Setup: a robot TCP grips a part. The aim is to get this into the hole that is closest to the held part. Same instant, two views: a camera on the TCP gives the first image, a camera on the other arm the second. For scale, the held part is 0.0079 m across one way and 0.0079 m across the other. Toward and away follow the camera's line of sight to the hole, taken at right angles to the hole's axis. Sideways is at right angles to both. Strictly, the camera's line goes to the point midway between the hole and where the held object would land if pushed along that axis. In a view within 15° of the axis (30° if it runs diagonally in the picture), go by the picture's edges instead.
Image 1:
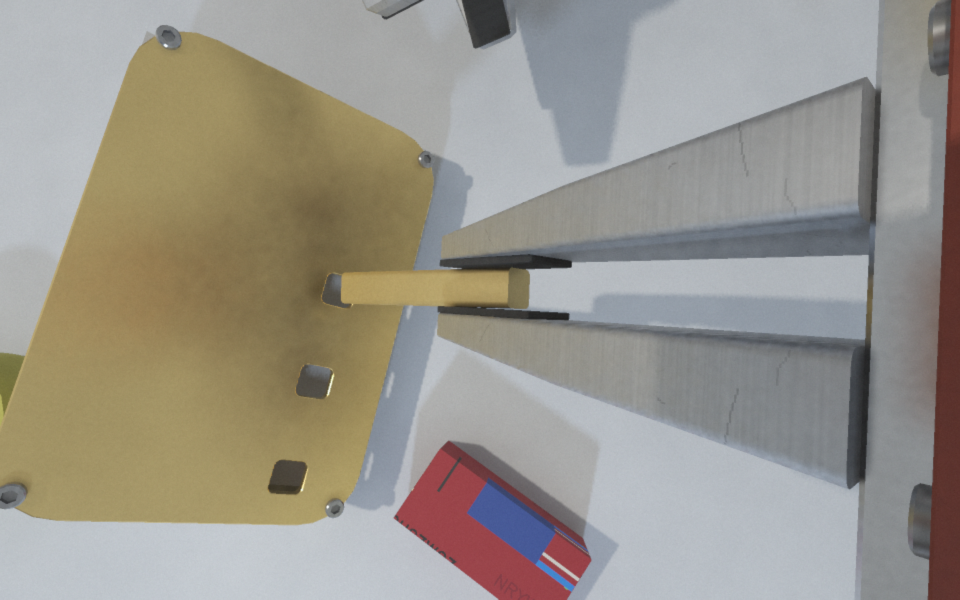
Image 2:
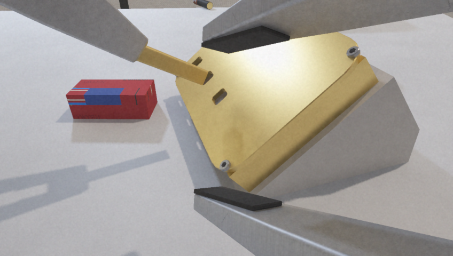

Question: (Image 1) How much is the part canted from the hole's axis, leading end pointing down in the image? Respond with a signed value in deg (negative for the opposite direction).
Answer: 0
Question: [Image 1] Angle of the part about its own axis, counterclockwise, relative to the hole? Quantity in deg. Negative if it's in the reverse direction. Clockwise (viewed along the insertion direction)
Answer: 12
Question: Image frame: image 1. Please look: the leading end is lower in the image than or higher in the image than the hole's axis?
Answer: higher
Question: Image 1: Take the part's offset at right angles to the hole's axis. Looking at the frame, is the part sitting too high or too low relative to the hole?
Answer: Too high
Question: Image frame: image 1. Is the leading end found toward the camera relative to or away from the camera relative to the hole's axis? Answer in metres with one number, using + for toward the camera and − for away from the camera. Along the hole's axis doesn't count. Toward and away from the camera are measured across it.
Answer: 0.0011
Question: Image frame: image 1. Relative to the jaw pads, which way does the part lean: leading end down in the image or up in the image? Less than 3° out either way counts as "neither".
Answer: neither
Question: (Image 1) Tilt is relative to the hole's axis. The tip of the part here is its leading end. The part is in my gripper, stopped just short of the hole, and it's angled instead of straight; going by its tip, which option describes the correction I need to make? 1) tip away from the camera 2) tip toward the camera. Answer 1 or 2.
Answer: 1
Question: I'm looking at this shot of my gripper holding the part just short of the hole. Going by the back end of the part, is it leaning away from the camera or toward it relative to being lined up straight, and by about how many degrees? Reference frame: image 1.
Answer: Away from the camera, 21°
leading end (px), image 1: (353, 288)
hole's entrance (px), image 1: (339, 291)
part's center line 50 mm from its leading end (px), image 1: (516, 288)
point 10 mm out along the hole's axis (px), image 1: (350, 291)
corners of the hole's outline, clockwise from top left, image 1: (328, 271), (358, 280), (350, 310), (320, 302)
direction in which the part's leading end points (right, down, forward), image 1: [-0.80, -0.01, 0.60]
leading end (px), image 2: (202, 76)
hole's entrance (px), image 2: (219, 96)
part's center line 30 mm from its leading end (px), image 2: (149, 55)
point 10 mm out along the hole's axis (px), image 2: (207, 85)
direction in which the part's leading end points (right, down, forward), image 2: [0.79, 0.24, 0.57]
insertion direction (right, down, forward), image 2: [0.61, 0.55, 0.58]
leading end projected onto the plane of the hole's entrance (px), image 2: (221, 95)
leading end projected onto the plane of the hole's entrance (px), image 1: (336, 288)
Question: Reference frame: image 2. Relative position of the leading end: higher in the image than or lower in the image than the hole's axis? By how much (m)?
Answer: higher, 0.0012 m
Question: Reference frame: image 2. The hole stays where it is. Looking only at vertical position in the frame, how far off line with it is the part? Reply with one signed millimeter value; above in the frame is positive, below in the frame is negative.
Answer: +1.2 mm
